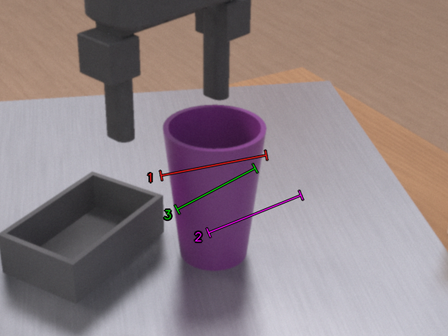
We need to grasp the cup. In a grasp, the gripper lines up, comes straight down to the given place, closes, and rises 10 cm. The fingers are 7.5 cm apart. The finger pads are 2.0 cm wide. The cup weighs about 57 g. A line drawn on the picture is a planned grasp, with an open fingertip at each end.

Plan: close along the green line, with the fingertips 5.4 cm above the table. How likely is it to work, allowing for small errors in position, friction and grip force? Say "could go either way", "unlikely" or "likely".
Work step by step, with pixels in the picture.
Open fingertips: [177, 209] and [255, 168]
Way in: clear.
The fingers overlap it by 4.3 cm from their tips.
Width at the pads: 6.6 cm
Once gripped, the pads press on it about 5° from head-on.
Weight: about 57 g
Center of mass: [214, 193], 0.5 cm horizontally from the middle of where it's gripped
The pads can hold that.
Answer: likely
